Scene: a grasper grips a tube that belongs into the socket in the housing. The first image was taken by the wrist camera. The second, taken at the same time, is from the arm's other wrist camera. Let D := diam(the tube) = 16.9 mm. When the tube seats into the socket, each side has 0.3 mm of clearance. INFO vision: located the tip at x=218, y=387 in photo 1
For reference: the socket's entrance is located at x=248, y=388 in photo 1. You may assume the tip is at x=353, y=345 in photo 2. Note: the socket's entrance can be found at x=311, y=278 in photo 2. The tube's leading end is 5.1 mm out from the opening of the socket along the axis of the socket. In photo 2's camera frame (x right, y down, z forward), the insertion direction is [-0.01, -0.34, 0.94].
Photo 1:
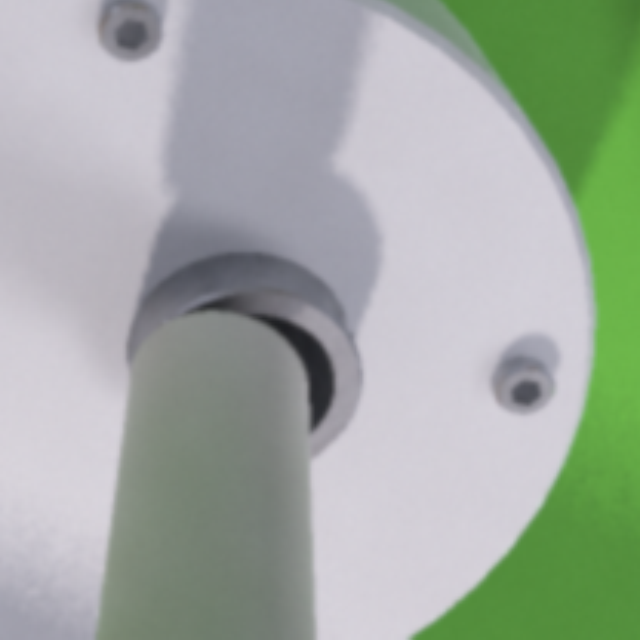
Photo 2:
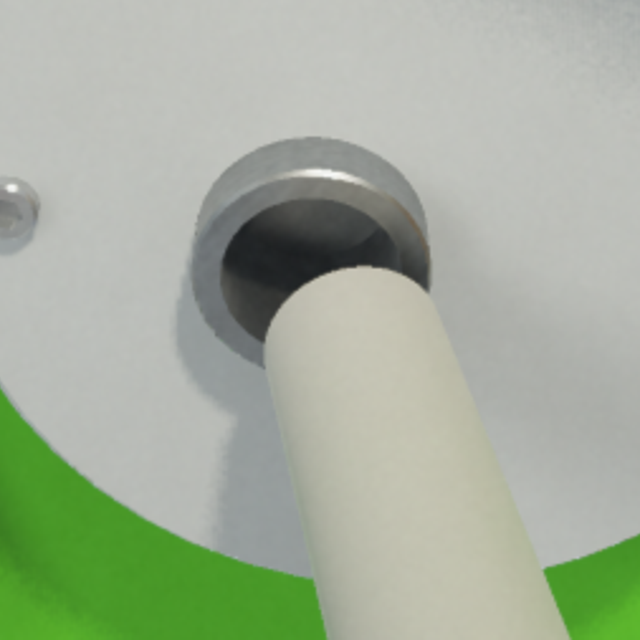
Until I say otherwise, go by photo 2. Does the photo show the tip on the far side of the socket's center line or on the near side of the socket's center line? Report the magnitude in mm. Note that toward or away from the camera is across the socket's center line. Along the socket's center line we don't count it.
Far side, 4.0 mm
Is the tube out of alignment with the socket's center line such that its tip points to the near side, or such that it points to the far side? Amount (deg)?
Near side, 1°
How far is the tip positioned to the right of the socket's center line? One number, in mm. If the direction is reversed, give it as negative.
+3.9
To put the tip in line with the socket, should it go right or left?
Left
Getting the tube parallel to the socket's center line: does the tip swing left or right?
Right
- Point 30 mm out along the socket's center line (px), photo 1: x=306, y=616
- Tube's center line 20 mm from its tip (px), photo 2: x=399, y=491
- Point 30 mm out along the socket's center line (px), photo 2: x=309, y=496
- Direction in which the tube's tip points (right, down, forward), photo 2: [-0.18, -0.34, 0.92]
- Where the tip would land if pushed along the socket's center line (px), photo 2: x=352, y=313
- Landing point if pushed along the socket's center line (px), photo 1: x=210, y=355
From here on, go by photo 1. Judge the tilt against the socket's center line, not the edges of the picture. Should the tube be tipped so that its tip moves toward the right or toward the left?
Its tip should move toward the left.
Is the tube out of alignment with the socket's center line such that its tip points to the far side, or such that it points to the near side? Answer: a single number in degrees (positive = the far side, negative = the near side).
+3
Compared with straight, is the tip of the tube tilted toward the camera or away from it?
The tip is tilted 3° away from the camera.
